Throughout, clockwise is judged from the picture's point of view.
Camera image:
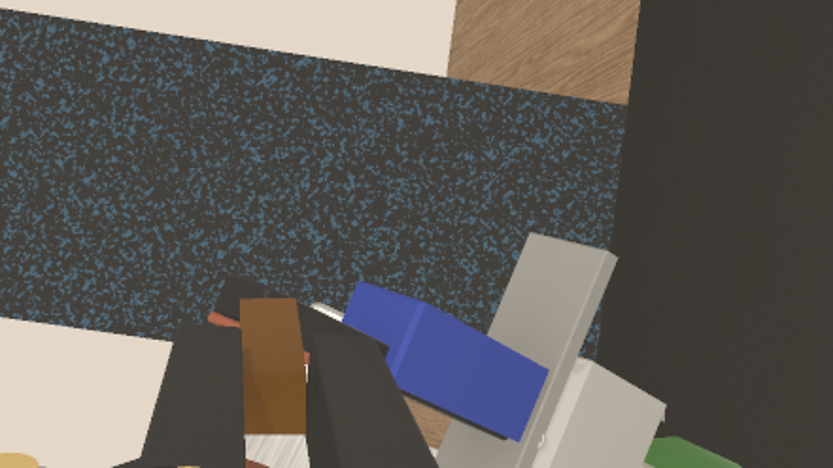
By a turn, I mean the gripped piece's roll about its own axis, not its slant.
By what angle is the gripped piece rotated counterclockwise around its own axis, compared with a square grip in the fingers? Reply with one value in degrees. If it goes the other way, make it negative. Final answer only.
6
